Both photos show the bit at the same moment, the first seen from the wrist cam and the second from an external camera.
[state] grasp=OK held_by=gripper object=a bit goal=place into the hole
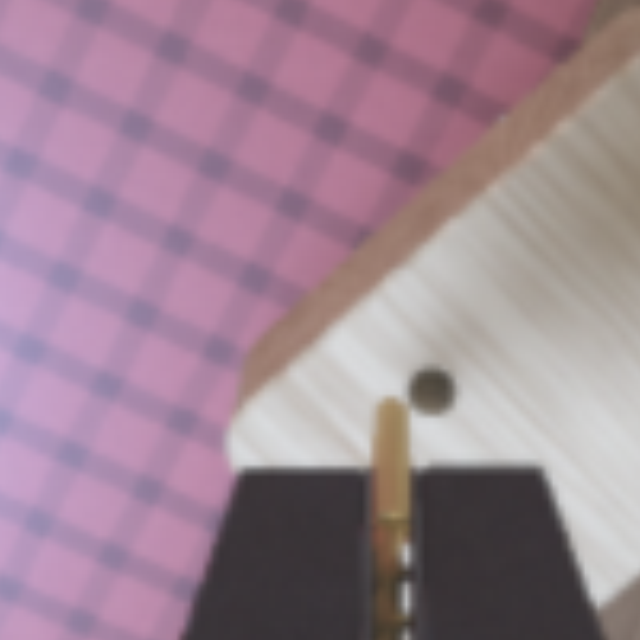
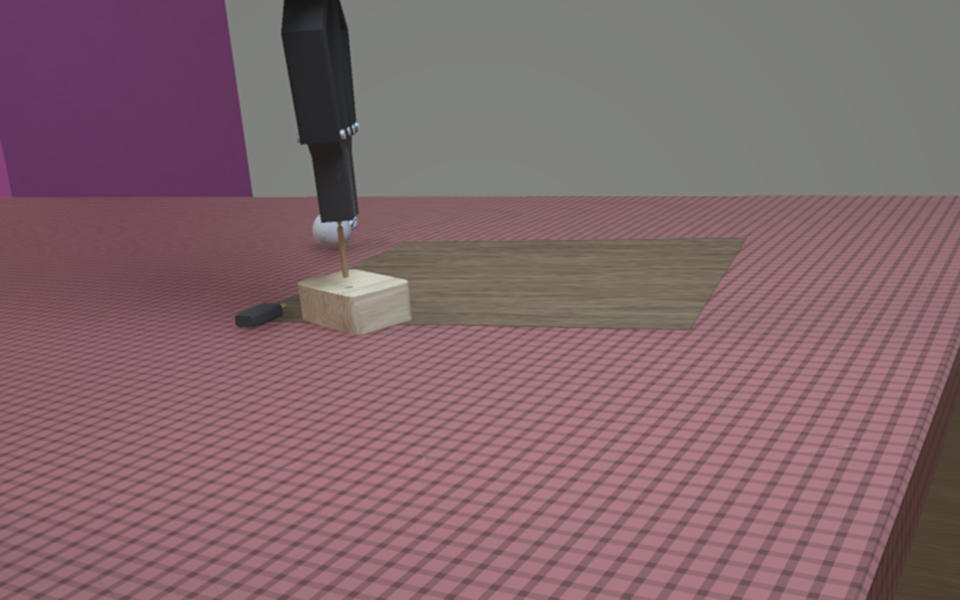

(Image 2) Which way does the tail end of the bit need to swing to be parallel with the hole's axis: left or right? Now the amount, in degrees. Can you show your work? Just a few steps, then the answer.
Leading end at [346, 277]
20 mm back along its center line: [341, 240]
If it were straight, that would be at [341, 240]
The difference has a component of 0.0 px right
At about 1.93 px/mm, that's 0.0 / 1.93 = 0.0 mm
Its tail end leans asin(0.0 / 20) = 0° that way
So: 0°

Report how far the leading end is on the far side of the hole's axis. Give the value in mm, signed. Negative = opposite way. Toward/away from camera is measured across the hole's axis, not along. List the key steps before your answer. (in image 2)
Image 2: leading end at [346, 277], hole at [349, 287]
Image 1: leading end at [391, 413], hole at [432, 392]
Let g be the gap along the axis, d the offset away from image 2's camera, and s the offset to the right in image 2
s ≈ -0.9 mm
In image 2 it looks 5.3 mm out along the axis: 0.98 g + 0.22 d = 5.3
In image 1 it looks -3.8 mm across the axis (right is positive): 0.99 d + 0.14 s = -3.8
Solving: g = 6.2 mm, d = -3.7 mm
So: -3.7
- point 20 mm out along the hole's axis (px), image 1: [437, 470]
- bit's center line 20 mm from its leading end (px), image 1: [391, 496]
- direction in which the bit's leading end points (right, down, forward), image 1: [0.00, -0.35, 0.94]
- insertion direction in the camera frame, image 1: [0.00, -0.35, 0.94]
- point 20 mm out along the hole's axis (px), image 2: [344, 250]
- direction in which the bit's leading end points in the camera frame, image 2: [0.09, 0.97, 0.25]
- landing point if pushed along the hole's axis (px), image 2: [347, 288]
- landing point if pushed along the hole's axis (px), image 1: [391, 390]

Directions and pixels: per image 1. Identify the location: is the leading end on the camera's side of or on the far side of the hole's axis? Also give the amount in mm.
0.3 mm to the camera's side
